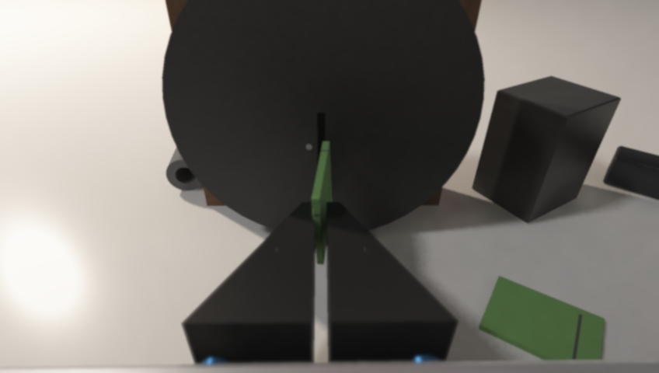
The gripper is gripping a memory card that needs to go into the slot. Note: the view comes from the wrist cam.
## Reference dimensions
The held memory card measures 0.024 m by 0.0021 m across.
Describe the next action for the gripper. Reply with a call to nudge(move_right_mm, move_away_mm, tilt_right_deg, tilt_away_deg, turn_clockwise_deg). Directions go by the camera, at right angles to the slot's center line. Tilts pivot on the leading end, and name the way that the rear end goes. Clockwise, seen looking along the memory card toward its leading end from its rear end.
nudge(-2.1, -8.3, 6, 0, 3)
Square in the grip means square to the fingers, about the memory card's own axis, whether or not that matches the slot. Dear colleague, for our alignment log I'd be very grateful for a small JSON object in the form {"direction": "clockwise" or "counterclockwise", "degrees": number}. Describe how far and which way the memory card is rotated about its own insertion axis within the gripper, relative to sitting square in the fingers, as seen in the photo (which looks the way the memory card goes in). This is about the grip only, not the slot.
{"direction": "counterclockwise", "degrees": 3.0}
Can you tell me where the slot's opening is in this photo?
[321, 146]
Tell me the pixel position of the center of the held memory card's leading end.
[327, 172]
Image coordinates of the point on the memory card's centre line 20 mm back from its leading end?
[322, 207]
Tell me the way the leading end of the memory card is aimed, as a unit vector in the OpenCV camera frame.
[0.08, -0.56, 0.82]
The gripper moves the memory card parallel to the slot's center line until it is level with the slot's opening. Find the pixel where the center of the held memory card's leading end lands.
[327, 167]
